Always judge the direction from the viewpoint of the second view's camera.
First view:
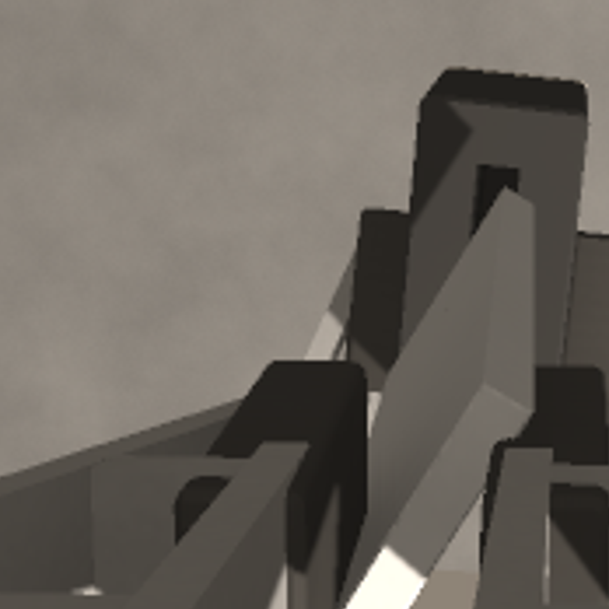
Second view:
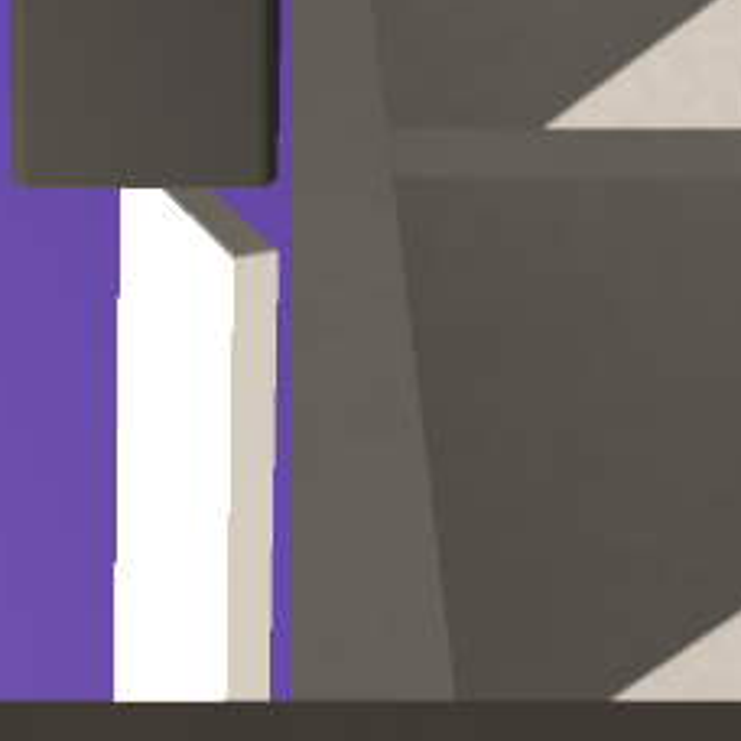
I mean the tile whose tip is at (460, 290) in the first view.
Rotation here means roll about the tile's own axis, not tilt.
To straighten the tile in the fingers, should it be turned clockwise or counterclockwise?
Clockwise
